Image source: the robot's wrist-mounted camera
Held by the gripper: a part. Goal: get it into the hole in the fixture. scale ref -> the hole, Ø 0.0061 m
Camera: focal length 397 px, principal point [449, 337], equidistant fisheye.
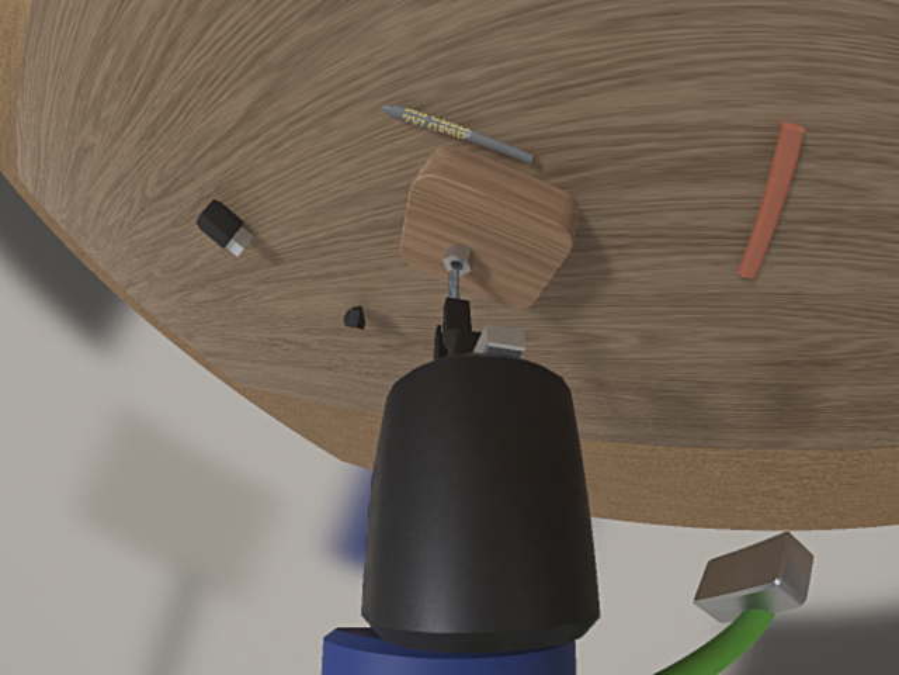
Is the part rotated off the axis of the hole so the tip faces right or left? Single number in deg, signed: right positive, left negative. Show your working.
Tip at [453, 273]
10 mm back along its center line: [453, 288]
If it were straight, that would be at [446, 290]
The difference has a component of 6.1 px right
At about 2.36 px/mm, that's 6.1 / 2.36 = 2.6 mm
Its back end leans asin(2.6 / 10) = 15° that way, so its tip points left
=> -15
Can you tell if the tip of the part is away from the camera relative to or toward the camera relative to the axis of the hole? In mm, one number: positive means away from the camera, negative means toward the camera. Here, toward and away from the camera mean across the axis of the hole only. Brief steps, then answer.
Tip at [453, 273], hole at [456, 265]
Gap along the axis ≈ 1.4 mm
Pushed straight in, it lands at [454, 270]
Its miss has a component of 5.6 px away from the camera
Scale that way ≈ 1.44 px/mm
Offset = 5.6 / 1.44 = 3.9 mm
=> 3.9
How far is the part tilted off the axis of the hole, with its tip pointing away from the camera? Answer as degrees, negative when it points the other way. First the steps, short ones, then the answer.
Tip at [453, 273]
10 mm back along its center line: [453, 288]
If it were straight, that would be at [446, 290]
The difference has a component of 2.9 px toward the camera
At about 1.39 px/mm, that's 2.9 / 1.39 = 2.1 mm
Its back end leans asin(2.1 / 10) = 12° that way, so its tip points away from the camera
=> 12
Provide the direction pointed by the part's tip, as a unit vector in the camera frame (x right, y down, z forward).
[0.01, -0.78, 0.63]
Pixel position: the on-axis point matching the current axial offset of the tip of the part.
[455, 267]
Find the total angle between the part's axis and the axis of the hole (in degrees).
19 degrees
